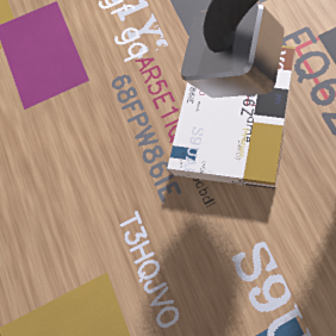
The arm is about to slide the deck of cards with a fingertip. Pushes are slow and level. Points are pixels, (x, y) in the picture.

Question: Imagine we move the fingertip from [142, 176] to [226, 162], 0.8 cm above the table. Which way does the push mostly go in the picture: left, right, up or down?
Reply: right

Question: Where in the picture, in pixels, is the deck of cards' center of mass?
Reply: [235, 109]

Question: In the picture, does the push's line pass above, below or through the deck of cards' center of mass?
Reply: Below it

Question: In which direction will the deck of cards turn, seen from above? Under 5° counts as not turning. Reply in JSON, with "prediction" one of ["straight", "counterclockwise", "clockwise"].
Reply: {"prediction": "counterclockwise"}
